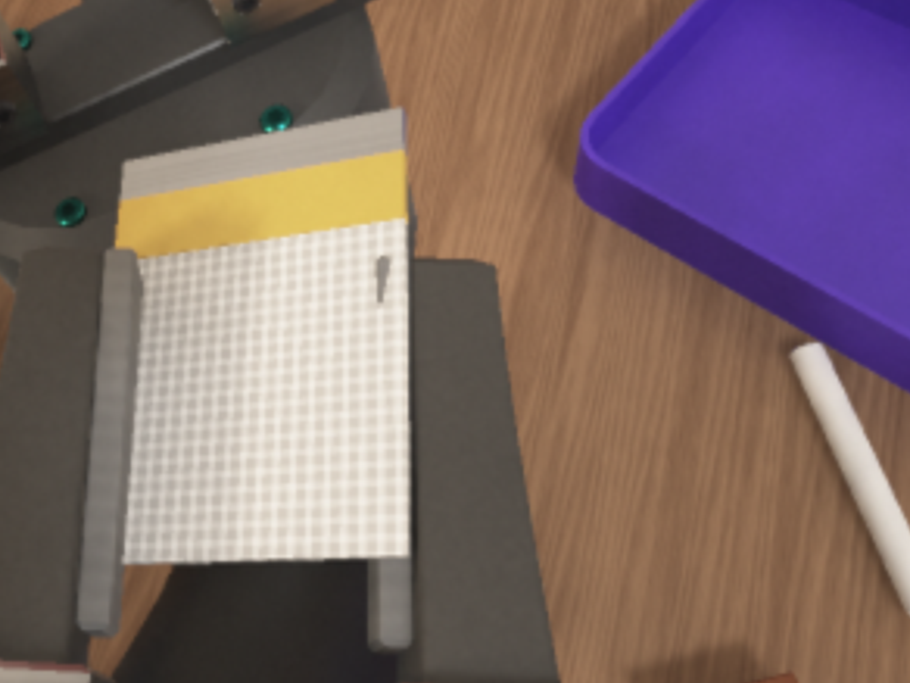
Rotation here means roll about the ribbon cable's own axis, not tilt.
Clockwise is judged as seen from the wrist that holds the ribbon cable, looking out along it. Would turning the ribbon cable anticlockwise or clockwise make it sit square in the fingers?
Clockwise
